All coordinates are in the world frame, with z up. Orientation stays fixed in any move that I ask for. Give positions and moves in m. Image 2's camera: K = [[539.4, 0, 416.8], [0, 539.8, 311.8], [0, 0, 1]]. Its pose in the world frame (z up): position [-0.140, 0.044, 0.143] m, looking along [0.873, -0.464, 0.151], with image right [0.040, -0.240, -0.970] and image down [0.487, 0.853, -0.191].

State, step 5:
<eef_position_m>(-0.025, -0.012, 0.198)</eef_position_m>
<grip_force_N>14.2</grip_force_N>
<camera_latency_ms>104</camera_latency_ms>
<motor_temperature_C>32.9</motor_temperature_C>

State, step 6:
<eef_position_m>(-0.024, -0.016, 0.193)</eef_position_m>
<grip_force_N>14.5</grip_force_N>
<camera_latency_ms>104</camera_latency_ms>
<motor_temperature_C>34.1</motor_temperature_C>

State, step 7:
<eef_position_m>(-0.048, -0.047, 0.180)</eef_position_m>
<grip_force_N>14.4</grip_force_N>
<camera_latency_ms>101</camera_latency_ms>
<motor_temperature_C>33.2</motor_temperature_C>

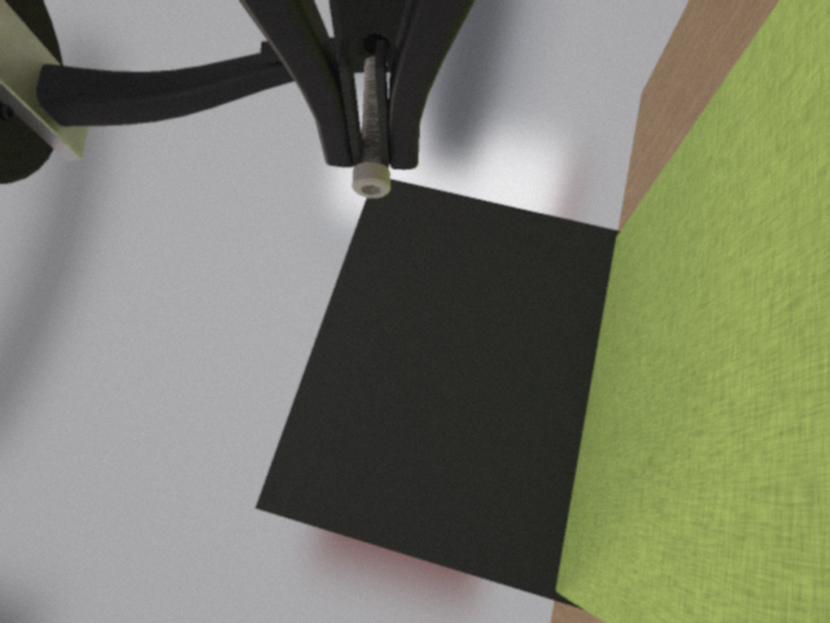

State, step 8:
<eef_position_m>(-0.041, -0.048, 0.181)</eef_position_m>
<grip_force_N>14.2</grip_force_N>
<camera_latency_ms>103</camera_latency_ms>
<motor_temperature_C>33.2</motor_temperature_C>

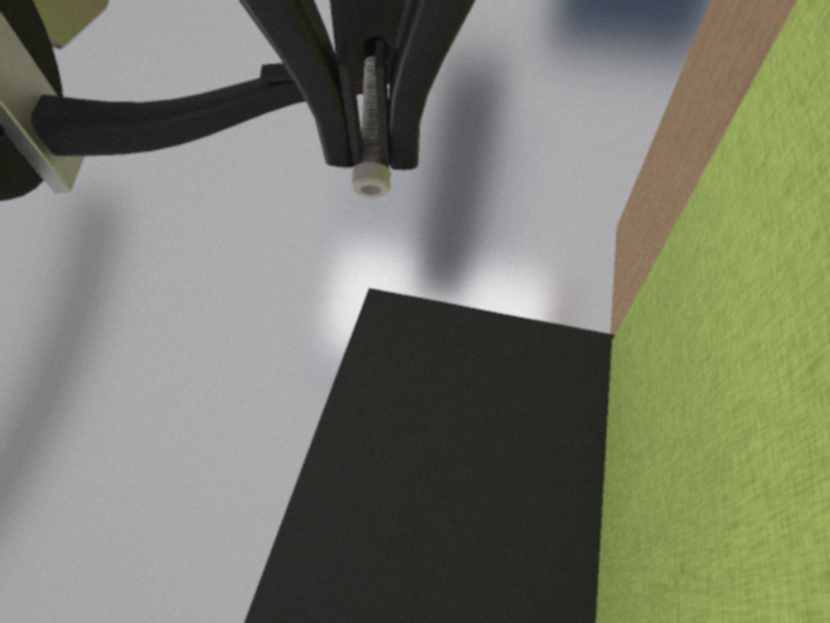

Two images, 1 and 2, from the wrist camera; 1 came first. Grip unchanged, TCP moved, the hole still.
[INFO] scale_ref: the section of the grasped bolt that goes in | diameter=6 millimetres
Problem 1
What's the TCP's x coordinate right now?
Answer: -0.041
